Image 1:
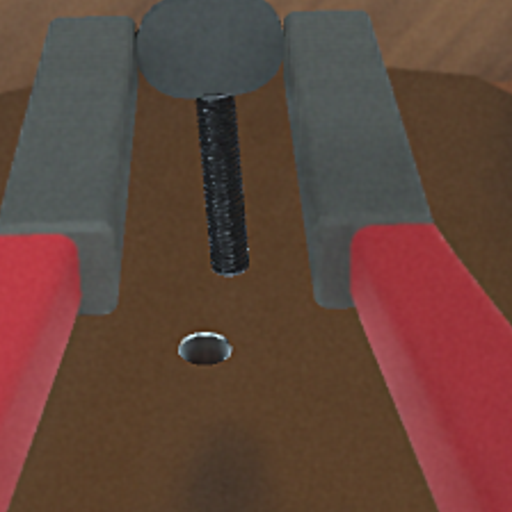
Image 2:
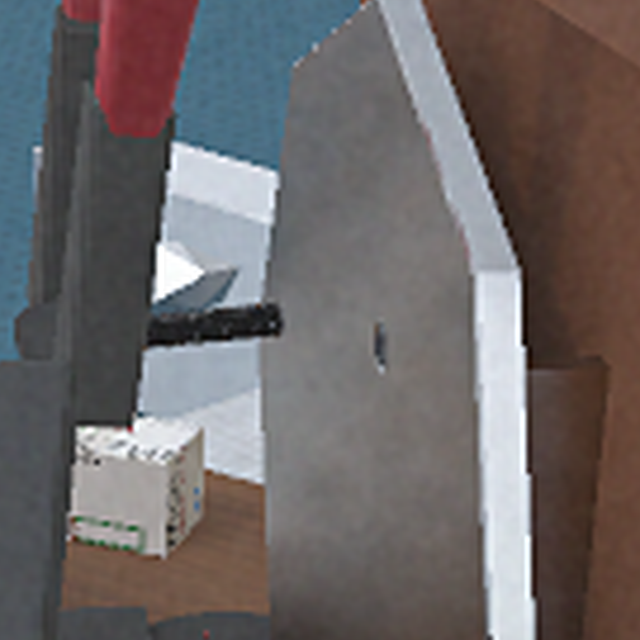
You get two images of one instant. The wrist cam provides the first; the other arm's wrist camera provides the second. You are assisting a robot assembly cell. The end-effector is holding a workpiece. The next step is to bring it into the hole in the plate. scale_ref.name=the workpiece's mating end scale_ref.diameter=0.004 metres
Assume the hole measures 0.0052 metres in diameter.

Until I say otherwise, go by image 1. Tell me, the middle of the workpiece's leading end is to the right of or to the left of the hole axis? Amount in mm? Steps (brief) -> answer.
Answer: Tip at (230, 266), hole at (205, 348)
Gap along the axis ≈ 11.2 mm
Pushed straight in, it lands at (230, 362)
Its miss has a component of 25.2 px right
Scale that way ≈ 9.63 px/mm
Offset = 25.2 / 9.63 = 2.6 mm
Answer: right, 2.6 mm
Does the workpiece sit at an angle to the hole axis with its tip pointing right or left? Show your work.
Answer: Tip at (230, 266)
20 mm back along its center line: (213, 81)
If it were straight, that would be at (231, 82)
The difference has a component of 17.8 px left
At about 10.33 px/mm, that's 17.8 / 10.33 = 1.7 mm
Its back end leans asin(1.7 / 20) = 5° that way, so its tip points right
Answer: right
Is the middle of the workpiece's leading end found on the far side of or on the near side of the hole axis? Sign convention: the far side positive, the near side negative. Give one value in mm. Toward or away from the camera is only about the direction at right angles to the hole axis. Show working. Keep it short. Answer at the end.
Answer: Image 1: tip at (230, 266), hole at (205, 348)
Image 2: tip at (278, 319), hole at (380, 346)
Let g be the gap along the axis, d the offset away from image 1's camera, and s the offset to the right in image 1
s ≈ 2.6 mm
In image 1 it looks 7.7 mm out along the axis: 0.82 g + 0.58 d - 0.01 s = 7.7
In image 2 it looks -3.4 mm across the axis (down is positive): 0.88 d - 0.48 s = -3.4
Solving: g = 11.2 mm, d = -2.4 mm
Answer: -2.4
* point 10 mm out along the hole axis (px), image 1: (204, 263)
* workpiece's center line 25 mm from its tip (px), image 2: (54, 341)
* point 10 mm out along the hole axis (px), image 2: (292, 349)
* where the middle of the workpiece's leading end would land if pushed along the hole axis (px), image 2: (377, 316)
